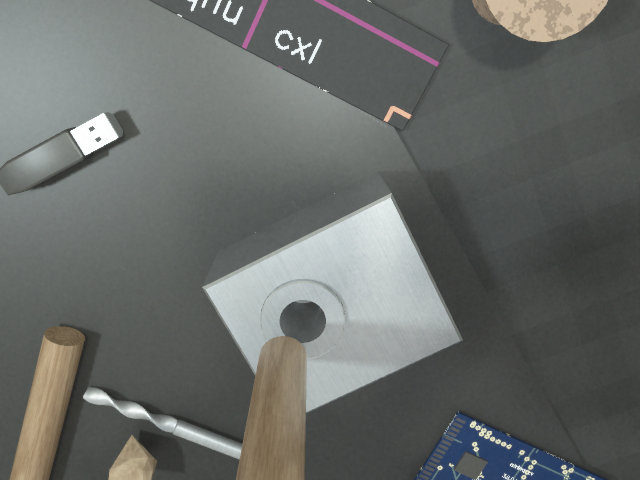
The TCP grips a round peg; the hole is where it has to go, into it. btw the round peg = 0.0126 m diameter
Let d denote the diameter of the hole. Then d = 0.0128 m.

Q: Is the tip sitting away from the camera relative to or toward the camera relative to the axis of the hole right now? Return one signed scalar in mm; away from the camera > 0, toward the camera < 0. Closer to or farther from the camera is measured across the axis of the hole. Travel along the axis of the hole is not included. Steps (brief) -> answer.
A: Tip at [283, 358], hole at [302, 321]
Gap along the axis ≈ 10.5 mm
Pushed straight in, it lands at [284, 340]
Its miss has a component of 19.7 px away from the camera
Scale that way ≈ 3.32 px/mm
Offset = 19.7 / 3.32 = 5.9 mm
=> 5.9
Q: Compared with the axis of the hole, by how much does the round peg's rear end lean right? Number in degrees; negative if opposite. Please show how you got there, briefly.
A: Tip at [283, 358]
30 mm back along its center line: [276, 422]
If it were straight, that would be at [278, 422]
The difference has a component of 2.1 px left
At about 4.65 px/mm, that's 2.1 / 4.65 = 0.5 mm
Its rear end leans asin(0.5 / 30) = 1° that way, so its tip points right
=> -1
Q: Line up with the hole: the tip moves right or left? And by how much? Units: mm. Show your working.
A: Tip at [283, 358], hole at [302, 321]
Gap along the axis ≈ 10.5 mm
Pushed straight in, it lands at [284, 340]
Its miss has a component of 17.5 px left
Scale that way ≈ 3.61 px/mm
Offset = 17.5 / 3.61 = 4.8 mm
=> Right, 4.8 mm
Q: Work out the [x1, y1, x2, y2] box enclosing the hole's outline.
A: [279, 300, 325, 342]
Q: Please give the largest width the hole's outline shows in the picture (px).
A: 46 px
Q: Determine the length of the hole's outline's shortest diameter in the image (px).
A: 43 px
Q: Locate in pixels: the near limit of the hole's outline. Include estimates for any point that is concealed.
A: [303, 299]
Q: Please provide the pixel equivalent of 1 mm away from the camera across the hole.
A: 3.3
